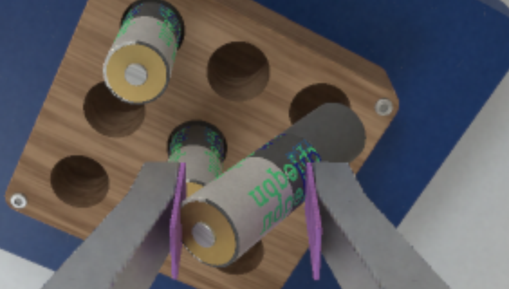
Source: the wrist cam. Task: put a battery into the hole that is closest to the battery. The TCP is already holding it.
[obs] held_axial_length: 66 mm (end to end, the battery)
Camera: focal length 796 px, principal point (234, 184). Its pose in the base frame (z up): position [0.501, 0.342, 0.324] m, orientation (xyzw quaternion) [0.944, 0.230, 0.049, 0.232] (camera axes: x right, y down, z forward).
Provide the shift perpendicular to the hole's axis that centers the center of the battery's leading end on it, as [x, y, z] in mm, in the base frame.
[2.5, -8.6, 0.0]

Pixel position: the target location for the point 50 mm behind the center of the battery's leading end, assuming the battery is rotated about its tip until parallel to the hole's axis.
(359, 218)

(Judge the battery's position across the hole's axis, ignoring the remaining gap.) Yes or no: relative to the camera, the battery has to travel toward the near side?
No

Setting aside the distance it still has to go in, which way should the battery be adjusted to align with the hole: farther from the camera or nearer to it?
Farther

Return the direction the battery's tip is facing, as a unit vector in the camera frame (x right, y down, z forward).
[0.56, -0.41, 0.72]

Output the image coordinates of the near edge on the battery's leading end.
(333, 102)

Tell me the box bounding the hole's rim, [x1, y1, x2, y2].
[289, 83, 351, 140]

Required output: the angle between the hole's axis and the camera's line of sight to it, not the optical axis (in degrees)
23°

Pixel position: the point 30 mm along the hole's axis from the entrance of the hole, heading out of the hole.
(328, 150)

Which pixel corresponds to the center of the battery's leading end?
(337, 132)

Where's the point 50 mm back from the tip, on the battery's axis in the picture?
(241, 205)

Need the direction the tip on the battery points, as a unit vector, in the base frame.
[0.48, 0.28, -0.83]

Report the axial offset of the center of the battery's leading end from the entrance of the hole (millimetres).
36.2 mm

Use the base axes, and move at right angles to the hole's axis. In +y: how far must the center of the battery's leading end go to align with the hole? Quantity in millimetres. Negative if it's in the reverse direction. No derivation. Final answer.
-8.6

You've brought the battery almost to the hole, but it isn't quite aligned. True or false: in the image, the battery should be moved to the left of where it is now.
True

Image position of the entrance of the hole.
(320, 112)

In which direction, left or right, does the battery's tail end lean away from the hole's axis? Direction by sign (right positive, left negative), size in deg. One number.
-33

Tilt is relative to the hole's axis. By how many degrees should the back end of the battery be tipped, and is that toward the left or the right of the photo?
33°, toward the right.

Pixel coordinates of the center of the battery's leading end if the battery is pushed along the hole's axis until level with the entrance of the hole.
(326, 87)

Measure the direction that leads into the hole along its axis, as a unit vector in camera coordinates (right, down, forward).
[0.01, -0.46, 0.89]

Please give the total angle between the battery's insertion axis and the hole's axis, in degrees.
33°
